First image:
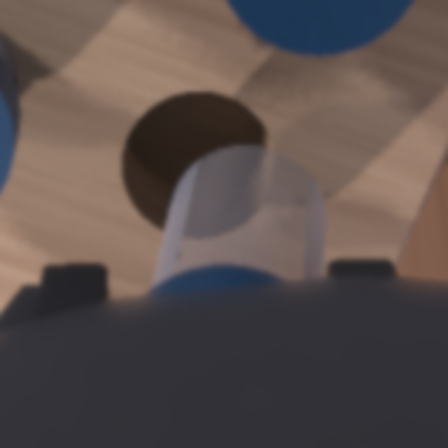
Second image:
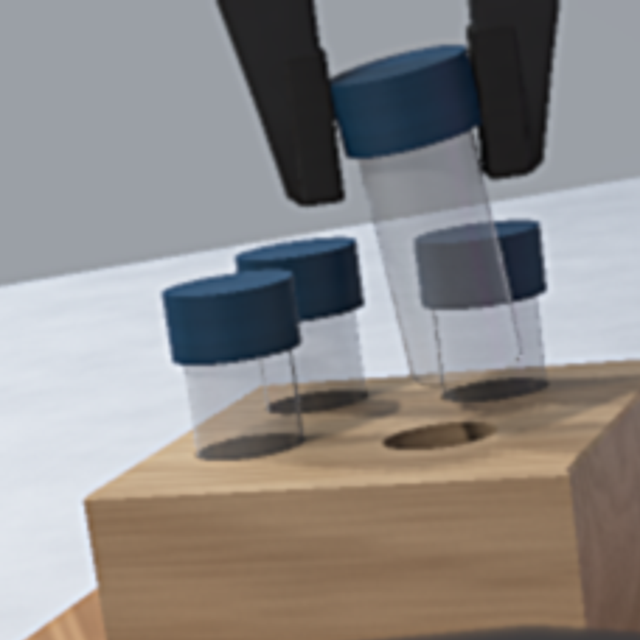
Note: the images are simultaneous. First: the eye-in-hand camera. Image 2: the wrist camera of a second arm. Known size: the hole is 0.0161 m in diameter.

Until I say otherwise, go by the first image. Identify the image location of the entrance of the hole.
[198, 166]

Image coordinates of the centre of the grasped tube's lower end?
[248, 214]

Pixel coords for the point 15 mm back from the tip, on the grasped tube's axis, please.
[239, 277]

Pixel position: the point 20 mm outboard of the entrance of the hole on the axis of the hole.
[205, 229]

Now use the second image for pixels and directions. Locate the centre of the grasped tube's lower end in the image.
[467, 369]

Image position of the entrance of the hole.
[440, 435]

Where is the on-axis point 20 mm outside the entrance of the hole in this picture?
[422, 292]

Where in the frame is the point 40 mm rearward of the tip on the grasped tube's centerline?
[399, 79]

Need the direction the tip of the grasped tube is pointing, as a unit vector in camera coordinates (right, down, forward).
[0.25, 0.90, 0.35]

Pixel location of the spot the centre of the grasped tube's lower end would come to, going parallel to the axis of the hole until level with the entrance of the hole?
[475, 434]

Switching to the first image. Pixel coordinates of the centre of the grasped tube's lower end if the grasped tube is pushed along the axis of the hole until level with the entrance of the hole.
[243, 186]

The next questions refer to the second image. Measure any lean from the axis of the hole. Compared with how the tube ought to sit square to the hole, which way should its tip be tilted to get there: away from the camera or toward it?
Toward it

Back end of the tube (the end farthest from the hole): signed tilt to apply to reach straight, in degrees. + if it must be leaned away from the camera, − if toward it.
5°

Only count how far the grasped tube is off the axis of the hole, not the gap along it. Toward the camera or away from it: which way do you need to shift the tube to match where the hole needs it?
Away

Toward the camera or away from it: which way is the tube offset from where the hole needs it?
Toward

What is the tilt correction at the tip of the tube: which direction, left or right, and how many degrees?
Left, 6°

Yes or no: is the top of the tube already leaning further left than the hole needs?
yes

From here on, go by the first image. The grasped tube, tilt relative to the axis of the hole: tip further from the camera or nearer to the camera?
Nearer
